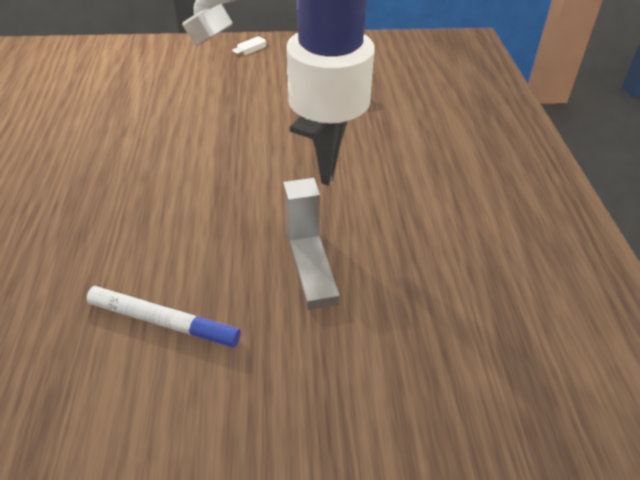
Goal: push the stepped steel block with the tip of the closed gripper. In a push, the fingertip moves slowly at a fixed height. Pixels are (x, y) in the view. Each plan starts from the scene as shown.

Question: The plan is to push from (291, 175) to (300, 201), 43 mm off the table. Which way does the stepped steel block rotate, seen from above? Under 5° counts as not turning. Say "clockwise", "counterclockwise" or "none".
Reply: none

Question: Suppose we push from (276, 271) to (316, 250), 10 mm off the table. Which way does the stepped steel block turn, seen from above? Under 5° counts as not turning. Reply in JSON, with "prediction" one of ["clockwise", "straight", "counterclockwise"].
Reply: {"prediction": "counterclockwise"}
